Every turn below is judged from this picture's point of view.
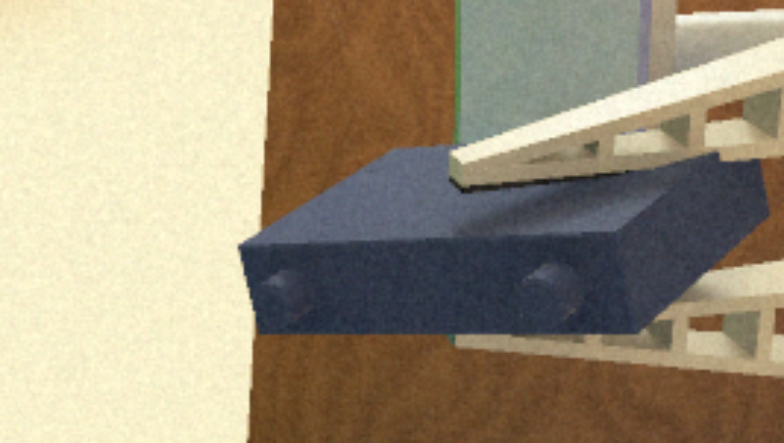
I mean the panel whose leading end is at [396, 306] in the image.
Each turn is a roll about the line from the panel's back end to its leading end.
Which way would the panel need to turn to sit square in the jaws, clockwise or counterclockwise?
clockwise
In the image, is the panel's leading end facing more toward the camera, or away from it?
toward
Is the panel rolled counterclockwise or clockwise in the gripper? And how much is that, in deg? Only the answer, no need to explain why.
counterclockwise, 16°
